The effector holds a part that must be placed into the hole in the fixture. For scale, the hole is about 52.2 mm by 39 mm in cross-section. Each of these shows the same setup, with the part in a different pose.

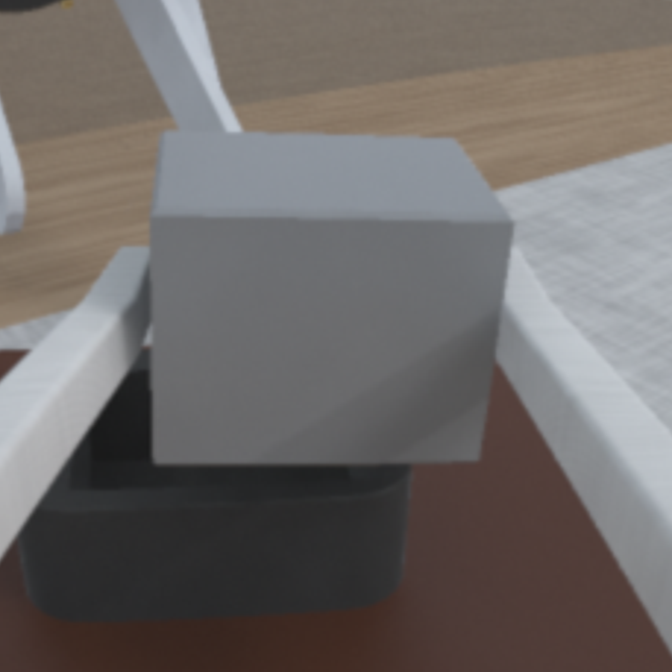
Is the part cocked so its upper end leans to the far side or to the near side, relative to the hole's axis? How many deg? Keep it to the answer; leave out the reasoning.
0°

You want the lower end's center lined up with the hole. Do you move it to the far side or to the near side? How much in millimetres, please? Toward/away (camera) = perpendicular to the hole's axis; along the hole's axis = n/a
far side, 13.8 mm
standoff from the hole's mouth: 12.0 mm

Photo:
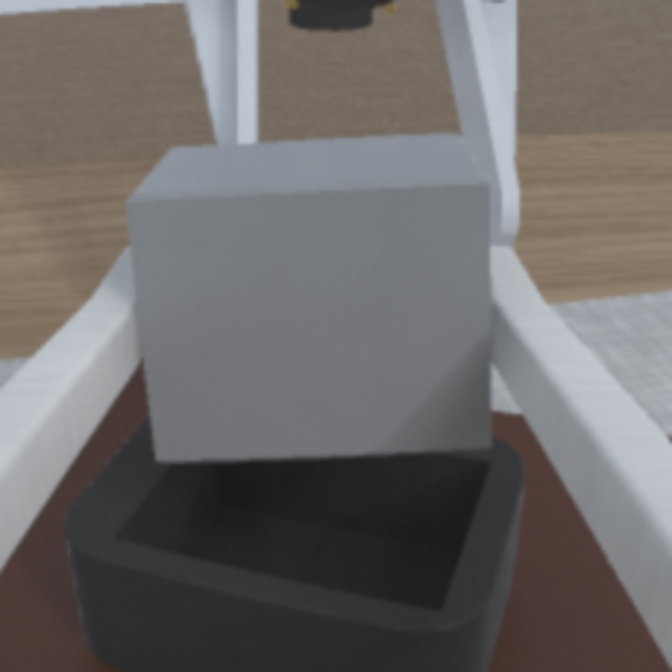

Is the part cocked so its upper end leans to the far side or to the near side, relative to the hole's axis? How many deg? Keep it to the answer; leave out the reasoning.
far side, 8°

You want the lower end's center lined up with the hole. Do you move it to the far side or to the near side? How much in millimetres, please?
near side, 6.5 mm
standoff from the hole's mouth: 13.4 mm

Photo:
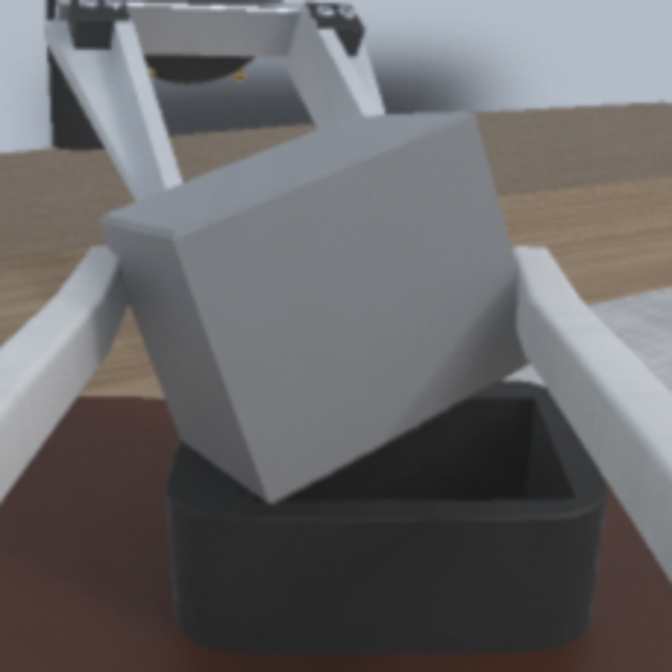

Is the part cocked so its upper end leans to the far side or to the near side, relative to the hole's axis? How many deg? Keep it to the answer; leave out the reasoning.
0°

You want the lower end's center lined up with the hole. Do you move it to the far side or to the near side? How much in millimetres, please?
far side, 3.7 mm
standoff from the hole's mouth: 8.7 mm

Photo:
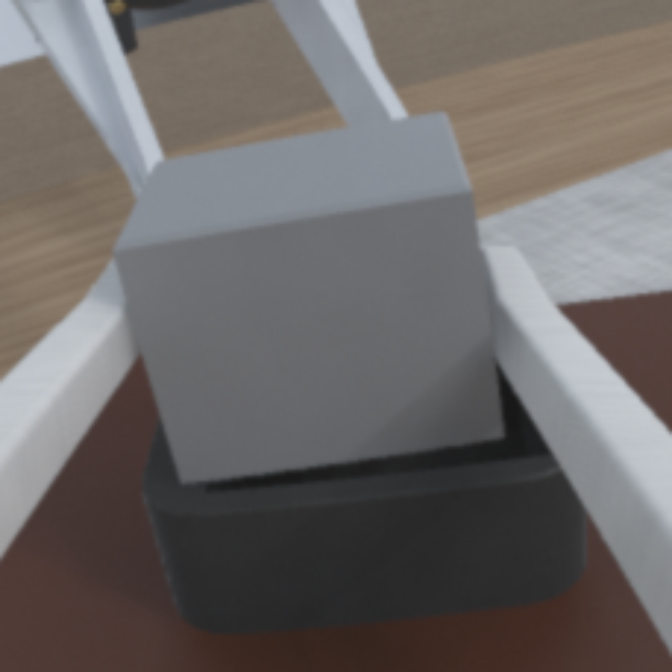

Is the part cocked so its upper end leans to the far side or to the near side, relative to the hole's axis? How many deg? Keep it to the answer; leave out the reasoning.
0°
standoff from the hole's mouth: 1.2 mm

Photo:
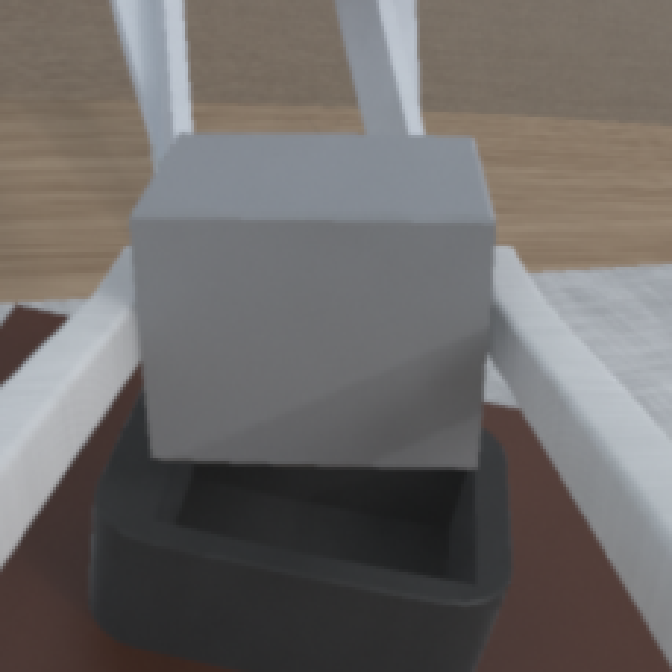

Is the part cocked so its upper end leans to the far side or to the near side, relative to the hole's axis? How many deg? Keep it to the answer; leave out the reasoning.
far side, 1°
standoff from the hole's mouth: 15.1 mm

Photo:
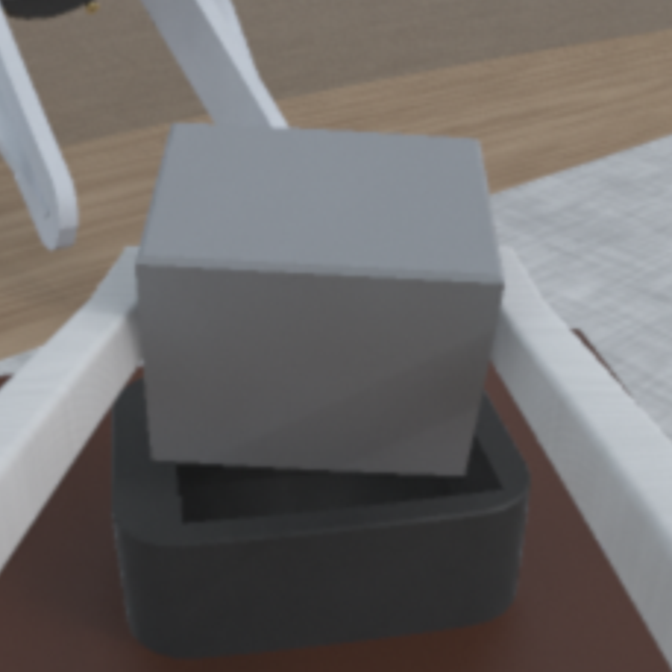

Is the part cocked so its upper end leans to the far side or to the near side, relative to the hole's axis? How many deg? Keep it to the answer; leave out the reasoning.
near side, 14°

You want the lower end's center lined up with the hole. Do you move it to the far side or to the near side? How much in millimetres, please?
far side, 0.1 mm
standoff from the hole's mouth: 10.0 mm
